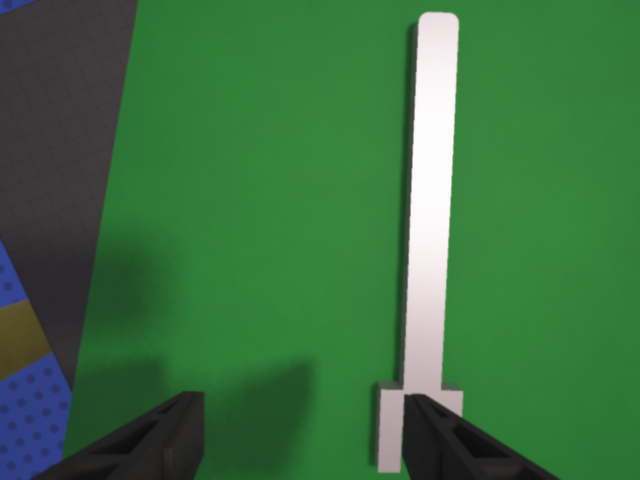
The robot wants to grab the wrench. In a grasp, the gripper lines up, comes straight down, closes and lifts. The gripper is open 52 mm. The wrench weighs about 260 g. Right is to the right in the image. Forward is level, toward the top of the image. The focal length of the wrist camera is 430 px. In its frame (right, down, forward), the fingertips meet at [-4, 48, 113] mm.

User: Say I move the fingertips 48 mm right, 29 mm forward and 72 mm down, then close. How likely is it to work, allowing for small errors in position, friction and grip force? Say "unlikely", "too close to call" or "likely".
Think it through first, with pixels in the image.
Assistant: Open fingertips: [357, 272] and [477, 274]
Their height above the table: 7 mm
Way in: clear.
The fingers overlap it by 3 mm from their tips.
Width at the pads: 15 mm
Once gripped, the pads press on it head-on.
Weight: about 260 g
Center of mass: [424, 271], 0 mm horizontally from the middle of where it's gripped
The pads can hold that.
Answer: likely

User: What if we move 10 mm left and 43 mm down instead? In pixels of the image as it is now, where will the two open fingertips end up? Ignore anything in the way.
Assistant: [207, 363] and [350, 365]

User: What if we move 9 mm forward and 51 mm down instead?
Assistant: [237, 333] and [374, 335]

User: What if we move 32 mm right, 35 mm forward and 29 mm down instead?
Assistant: [322, 271] and [481, 274]

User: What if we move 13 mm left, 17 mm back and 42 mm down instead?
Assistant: [197, 409] and [341, 411]
